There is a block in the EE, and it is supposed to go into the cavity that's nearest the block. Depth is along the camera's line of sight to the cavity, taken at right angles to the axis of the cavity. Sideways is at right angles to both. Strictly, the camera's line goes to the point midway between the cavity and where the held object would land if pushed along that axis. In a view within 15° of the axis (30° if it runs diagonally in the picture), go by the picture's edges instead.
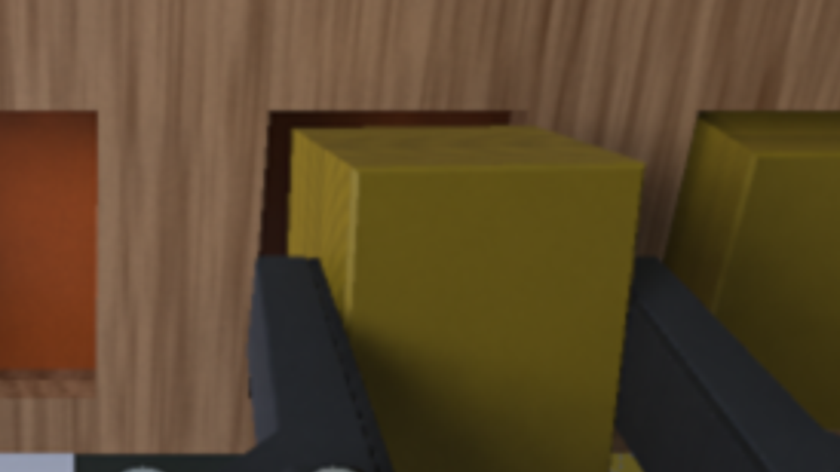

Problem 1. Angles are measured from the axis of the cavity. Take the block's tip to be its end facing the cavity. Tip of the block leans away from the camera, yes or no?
Yes
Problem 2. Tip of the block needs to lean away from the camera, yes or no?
No
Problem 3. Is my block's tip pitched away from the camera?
Yes.
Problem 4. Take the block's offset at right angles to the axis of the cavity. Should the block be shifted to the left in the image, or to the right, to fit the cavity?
It should be shifted to the left.
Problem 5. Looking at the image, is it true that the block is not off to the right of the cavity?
No
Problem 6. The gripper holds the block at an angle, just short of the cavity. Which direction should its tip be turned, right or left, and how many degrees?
Right, 8 degrees
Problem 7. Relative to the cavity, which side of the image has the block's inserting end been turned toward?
Left
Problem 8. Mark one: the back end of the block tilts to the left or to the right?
right
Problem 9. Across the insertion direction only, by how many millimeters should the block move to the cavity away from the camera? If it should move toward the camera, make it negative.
+2.1 mm
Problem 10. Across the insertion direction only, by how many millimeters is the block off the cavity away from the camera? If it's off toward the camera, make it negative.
-2.1 mm
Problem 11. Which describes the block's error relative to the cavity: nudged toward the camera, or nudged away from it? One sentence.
It's nudged toward the camera.
